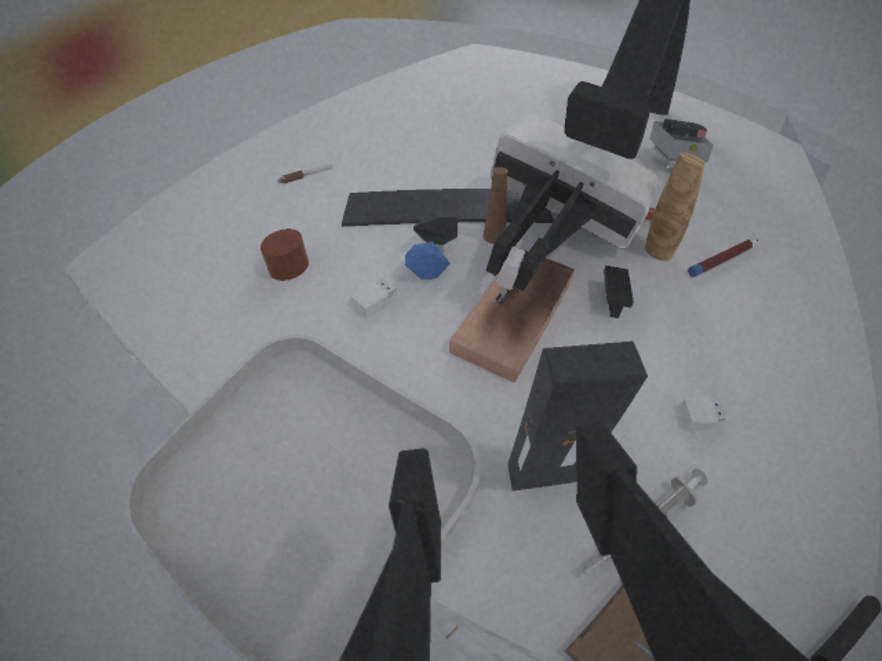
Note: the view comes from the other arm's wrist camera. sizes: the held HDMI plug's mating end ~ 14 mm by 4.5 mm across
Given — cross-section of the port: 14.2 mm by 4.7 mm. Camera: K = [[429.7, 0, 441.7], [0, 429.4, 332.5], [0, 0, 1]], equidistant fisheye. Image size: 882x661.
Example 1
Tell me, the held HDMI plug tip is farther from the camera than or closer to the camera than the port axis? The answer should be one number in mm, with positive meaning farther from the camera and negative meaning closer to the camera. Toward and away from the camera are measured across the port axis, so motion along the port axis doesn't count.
0.0
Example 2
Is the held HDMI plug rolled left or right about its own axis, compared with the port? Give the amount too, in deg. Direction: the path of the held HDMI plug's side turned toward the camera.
Right, 9 degrees
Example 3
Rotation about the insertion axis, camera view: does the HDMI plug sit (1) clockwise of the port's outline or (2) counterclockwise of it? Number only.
2
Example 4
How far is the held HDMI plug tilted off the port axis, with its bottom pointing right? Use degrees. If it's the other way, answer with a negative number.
-9
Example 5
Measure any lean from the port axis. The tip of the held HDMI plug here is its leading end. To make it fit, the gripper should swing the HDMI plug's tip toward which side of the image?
Right
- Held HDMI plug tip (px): (503, 286)
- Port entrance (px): (502, 295)
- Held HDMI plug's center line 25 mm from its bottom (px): (514, 260)
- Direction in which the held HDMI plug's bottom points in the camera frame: [-0.14, 0.56, 0.82]
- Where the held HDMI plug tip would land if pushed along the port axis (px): (502, 295)
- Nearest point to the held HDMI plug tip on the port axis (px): (503, 286)
